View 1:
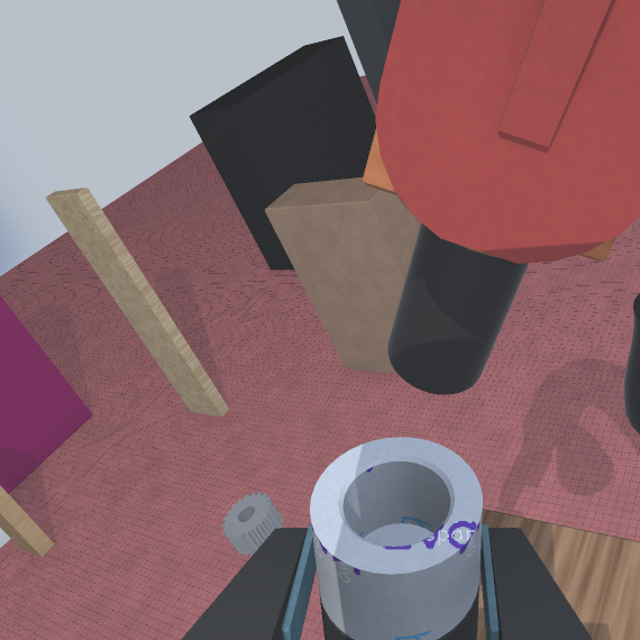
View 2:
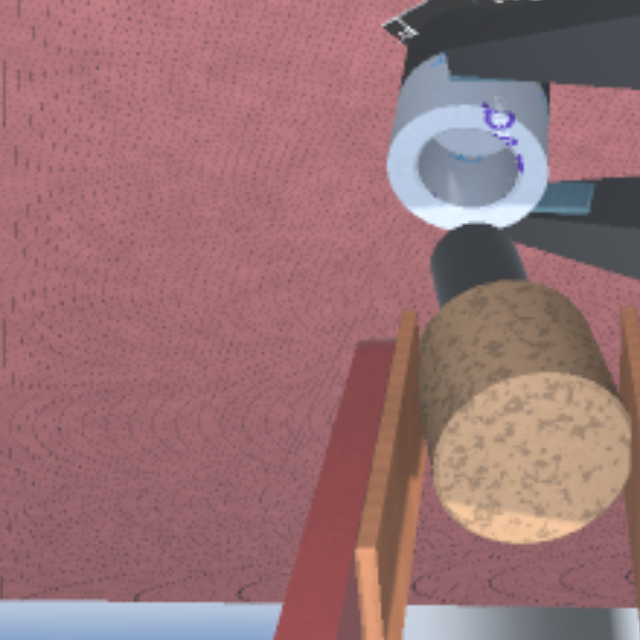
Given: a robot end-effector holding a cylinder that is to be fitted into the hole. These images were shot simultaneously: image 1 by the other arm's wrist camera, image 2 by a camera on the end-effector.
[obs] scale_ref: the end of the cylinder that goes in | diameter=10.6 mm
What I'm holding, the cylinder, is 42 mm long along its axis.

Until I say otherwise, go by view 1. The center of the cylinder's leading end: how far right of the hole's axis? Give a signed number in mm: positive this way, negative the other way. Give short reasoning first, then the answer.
Tip at (433, 361), hole at (396, 497)
Gap along the axis ≈ 23.5 mm
Pushed straight in, it lands at (434, 516)
Its miss has a component of 36.7 px right
Scale that way ≈ 7.92 px/mm
Offset = 36.7 / 7.92 = 4.6 mm
Final answer: 4.6

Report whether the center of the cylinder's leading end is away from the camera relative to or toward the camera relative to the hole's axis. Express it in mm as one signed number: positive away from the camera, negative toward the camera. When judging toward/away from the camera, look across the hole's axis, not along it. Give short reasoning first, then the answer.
View 1: tip at (433, 361), hole at (396, 497)
View 2: tip at (473, 257), hole at (467, 171)
Let g be the gap along the axis, d the offset away from view 1's camera, and s the offset to the right in view 1
s ≈ 4.6 mm
In view 1 it looks 13.6 mm out along the axis: 0.68 g + 0.73 d - 0.03 s = 13.6
In view 2 it looks 1.6 mm across the axis (right is positive): -0.96 d - 0.29 s = 1.6
Solving: g = 23.5 mm, d = -3.1 mm
Final answer: -3.1

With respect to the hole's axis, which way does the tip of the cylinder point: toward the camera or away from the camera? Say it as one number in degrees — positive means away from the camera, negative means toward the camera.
14
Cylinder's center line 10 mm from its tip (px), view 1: (455, 298)
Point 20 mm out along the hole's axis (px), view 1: (392, 371)
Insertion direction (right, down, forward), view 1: [0.00, 0.90, 0.44]
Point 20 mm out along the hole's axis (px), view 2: (458, 269)
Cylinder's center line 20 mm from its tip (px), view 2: (499, 341)
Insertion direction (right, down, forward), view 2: [-0.01, -0.67, 0.74]
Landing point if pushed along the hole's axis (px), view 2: (483, 141)
